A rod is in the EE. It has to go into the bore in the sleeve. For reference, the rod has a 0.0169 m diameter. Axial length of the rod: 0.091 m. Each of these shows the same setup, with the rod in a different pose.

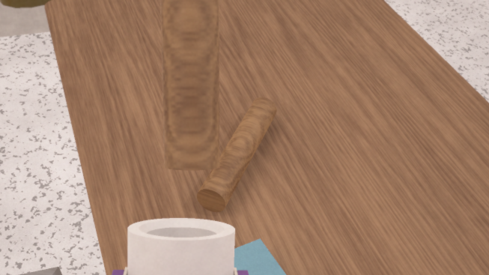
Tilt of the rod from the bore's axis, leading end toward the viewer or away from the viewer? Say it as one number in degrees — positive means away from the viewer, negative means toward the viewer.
+2.0
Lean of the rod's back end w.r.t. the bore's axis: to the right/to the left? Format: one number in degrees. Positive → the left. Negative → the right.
+1.7

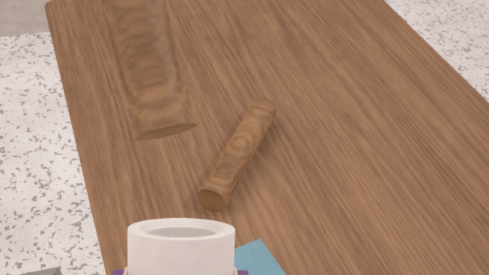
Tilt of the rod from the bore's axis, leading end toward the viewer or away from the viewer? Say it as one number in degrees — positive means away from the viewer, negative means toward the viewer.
-9.8
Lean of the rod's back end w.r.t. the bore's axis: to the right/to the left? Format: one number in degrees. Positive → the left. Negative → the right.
+15.0

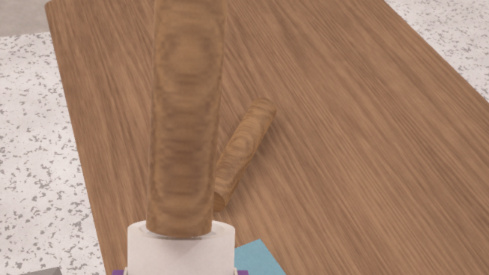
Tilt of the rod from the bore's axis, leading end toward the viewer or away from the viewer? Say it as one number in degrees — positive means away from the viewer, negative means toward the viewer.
+5.3
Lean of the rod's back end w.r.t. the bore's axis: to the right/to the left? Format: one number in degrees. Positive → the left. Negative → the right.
-2.3
